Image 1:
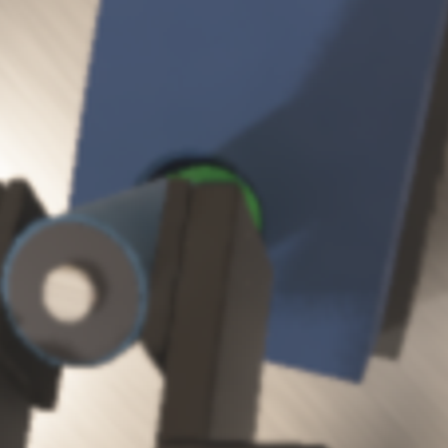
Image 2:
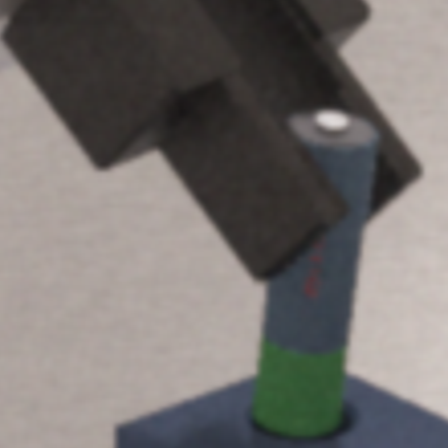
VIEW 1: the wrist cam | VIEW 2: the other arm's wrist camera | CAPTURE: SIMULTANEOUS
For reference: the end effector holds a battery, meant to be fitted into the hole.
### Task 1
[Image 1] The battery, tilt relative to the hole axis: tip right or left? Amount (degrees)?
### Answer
1° left
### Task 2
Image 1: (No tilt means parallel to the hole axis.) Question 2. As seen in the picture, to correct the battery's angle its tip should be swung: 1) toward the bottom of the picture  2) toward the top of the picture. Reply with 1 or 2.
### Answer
2
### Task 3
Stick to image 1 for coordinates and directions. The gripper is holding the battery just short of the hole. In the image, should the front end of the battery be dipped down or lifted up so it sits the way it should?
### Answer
up
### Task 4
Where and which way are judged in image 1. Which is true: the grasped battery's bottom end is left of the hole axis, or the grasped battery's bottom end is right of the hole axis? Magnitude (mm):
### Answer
2 mm right
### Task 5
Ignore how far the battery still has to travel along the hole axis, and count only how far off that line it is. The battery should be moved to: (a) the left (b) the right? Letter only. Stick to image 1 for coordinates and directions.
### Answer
a
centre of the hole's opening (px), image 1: x=194, y=220
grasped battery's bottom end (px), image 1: x=207, y=222
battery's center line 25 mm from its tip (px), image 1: x=151, y=251
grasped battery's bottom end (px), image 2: x=295, y=415
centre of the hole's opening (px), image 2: x=302, y=415
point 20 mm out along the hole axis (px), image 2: x=305, y=302
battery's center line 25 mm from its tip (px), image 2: x=312, y=277
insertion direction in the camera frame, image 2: [-0.04, 0.88, 0.47]
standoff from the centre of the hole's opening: 1 mm
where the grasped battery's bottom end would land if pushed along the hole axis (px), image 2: x=295, y=420
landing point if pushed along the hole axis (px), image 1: x=209, y=220
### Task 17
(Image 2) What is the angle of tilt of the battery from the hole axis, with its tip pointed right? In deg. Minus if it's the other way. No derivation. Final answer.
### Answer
-5
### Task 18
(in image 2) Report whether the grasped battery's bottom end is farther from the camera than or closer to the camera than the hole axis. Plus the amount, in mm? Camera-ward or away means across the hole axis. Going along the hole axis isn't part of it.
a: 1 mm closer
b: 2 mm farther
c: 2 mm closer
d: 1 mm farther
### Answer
c
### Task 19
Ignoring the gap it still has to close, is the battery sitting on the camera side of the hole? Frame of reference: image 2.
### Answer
Yes
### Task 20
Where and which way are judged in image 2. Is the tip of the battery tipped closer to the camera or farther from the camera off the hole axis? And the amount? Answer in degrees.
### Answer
4° farther
